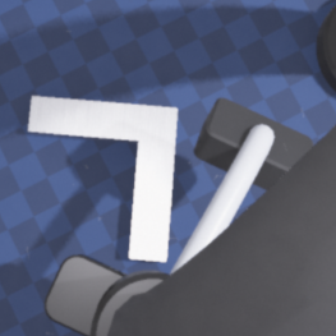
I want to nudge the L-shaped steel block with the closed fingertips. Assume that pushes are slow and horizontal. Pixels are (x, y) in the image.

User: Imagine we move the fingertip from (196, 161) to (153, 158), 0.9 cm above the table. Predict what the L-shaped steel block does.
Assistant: It slides along with almost no turn.
